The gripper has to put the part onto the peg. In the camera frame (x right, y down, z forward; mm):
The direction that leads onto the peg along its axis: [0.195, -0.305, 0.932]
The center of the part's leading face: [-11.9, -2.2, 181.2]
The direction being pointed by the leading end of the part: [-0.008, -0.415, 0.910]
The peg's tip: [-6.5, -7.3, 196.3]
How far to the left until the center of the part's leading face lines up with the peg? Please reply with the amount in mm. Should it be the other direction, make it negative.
-2.3
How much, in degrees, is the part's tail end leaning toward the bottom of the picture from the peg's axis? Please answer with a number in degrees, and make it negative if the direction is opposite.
6
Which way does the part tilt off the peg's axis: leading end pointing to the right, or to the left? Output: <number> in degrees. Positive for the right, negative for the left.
-12
